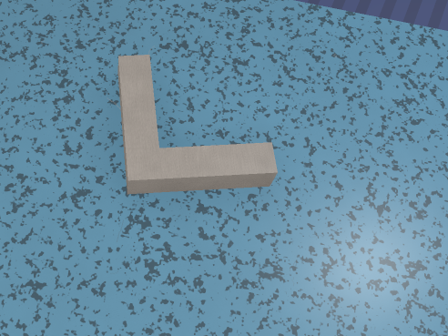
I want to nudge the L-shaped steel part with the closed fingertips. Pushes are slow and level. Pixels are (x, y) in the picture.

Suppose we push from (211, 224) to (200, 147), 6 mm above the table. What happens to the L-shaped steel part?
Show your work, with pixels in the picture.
In the picture, it goes mostly up.
The center of mass is at (171, 141). Projected to the push's height, it's at (170, 146).
The push's line passes right of the center of mass.
Pushing up, right of the center of mass, turns it counterclockwise.
Answer: It slides, and turns counterclockwise by about 25° (seen from above).
